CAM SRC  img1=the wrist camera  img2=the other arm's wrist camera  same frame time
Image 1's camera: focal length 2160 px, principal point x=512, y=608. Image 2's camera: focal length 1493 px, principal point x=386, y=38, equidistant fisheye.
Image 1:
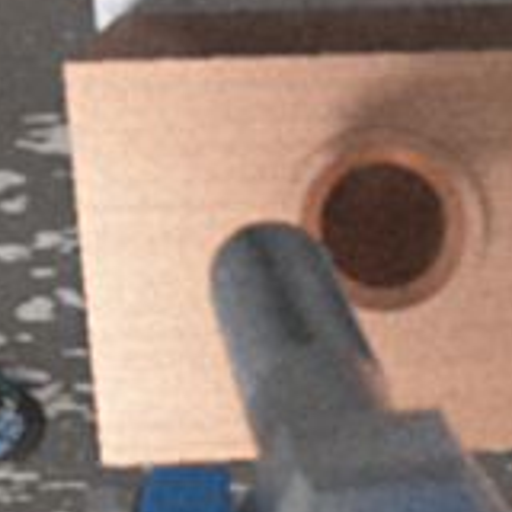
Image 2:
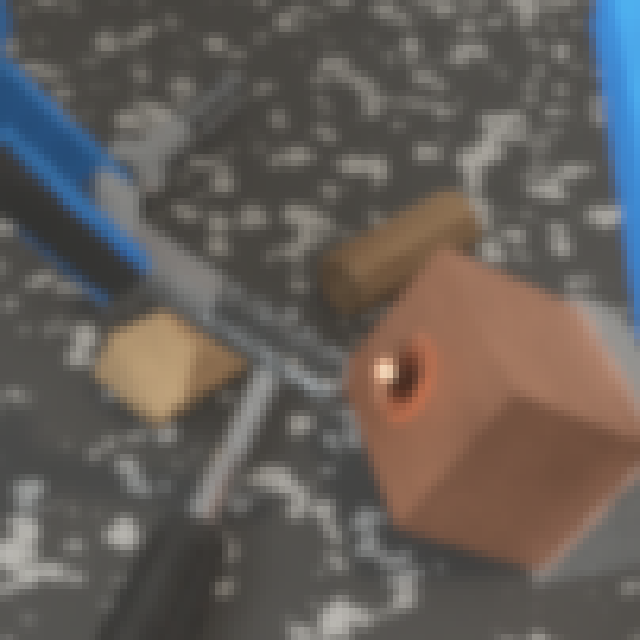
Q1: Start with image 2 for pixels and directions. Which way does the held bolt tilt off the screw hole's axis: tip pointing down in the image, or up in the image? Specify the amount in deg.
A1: 10 degrees down
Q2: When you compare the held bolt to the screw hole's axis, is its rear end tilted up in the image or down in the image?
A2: Up
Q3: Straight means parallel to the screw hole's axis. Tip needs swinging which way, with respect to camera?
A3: Away from the camera.
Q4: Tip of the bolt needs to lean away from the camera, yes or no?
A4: Yes
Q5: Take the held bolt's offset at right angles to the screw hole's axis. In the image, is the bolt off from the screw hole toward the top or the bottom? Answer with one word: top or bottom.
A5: bottom
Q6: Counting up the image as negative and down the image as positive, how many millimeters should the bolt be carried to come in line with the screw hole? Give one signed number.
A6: -5.7 mm
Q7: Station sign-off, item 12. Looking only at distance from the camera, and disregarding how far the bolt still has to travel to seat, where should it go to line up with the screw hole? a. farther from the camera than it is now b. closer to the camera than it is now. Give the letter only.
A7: a
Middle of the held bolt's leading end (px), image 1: x=269, y=277
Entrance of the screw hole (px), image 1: x=382, y=230
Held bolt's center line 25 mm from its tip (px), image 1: x=305, y=373
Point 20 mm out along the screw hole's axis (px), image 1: x=381, y=275
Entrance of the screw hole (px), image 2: x=397, y=375
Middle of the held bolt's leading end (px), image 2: x=332, y=378
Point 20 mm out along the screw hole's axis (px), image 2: x=326, y=347
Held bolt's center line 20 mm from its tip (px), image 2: x=259, y=332
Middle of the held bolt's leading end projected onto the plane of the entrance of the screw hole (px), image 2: x=409, y=407
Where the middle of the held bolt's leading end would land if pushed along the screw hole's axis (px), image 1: x=280, y=230
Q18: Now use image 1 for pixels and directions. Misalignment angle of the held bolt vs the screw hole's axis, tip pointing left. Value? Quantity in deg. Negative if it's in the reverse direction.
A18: +10
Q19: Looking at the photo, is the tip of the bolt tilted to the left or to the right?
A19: To the left.
